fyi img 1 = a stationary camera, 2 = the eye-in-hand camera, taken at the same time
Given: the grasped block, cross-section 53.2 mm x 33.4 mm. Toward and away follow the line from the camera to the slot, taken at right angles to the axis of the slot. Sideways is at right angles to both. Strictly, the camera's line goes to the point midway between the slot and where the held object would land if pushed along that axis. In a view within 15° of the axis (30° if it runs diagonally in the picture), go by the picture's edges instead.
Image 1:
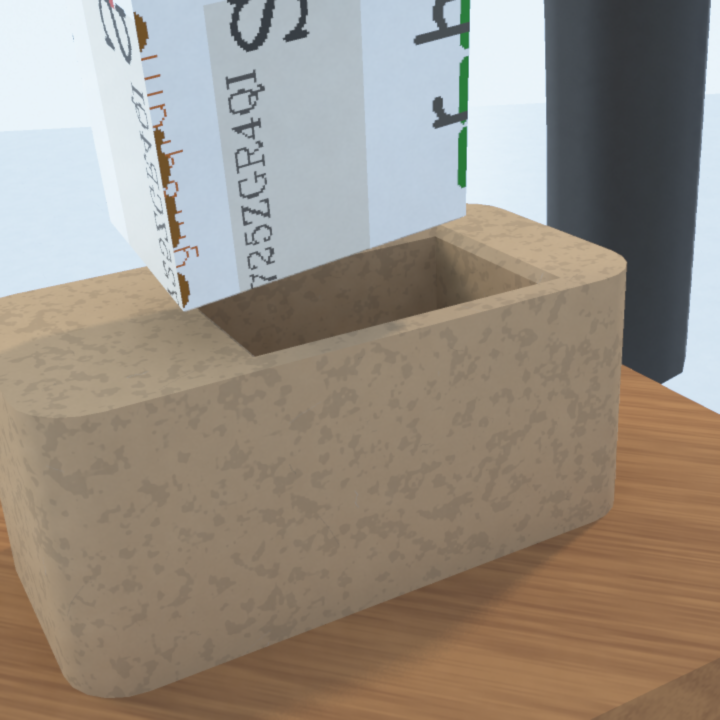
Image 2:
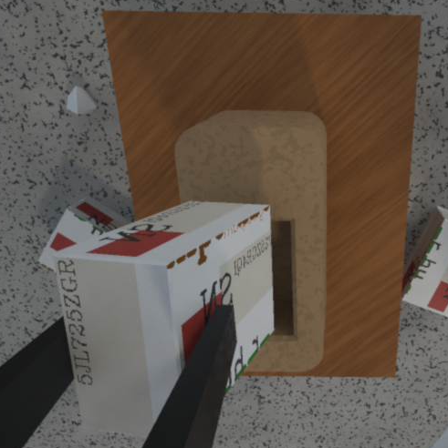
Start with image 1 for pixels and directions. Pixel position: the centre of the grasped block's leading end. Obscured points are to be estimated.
[287, 221]
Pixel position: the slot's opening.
[359, 280]
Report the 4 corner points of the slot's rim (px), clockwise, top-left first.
[178, 284], [435, 227], [545, 277], [259, 350]
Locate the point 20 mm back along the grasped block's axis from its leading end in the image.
[277, 116]
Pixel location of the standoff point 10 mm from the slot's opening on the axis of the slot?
[356, 230]
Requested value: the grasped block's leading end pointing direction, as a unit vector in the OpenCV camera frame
[0.04, 0.79, 0.61]
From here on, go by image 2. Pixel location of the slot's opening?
[249, 282]
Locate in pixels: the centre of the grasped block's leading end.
[233, 266]
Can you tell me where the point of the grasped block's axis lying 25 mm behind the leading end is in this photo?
[205, 288]
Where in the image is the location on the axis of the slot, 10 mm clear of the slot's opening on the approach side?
[245, 293]
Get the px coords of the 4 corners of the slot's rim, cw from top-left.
[199, 221], [290, 222], [293, 338], [212, 337]
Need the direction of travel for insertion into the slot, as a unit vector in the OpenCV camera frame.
[0.00, -0.39, 0.92]
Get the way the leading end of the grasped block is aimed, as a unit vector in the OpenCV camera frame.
[0.20, -0.28, 0.94]
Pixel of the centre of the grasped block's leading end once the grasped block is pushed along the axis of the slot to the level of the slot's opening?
[240, 251]
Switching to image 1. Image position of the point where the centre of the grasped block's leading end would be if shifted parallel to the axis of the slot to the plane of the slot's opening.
[293, 302]
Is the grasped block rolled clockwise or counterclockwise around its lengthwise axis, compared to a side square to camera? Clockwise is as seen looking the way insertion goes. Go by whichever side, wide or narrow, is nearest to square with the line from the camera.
Counterclockwise
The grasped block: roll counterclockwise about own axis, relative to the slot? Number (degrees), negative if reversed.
+1
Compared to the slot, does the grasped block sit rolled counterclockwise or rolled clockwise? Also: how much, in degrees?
1 deg counterclockwise
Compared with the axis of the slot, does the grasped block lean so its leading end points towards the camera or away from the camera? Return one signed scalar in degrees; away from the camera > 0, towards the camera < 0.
+13
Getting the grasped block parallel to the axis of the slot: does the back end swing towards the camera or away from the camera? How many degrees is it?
13 deg away
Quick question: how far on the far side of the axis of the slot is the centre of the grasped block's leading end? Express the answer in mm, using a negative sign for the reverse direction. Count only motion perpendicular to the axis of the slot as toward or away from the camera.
-9
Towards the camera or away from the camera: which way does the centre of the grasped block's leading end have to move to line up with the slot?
Away
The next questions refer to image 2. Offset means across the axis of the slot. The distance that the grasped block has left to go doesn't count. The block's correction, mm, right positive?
9 mm
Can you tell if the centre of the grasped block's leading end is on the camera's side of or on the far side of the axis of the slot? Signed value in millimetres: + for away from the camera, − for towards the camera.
-13
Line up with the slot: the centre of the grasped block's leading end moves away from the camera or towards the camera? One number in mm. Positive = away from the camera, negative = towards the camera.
+13
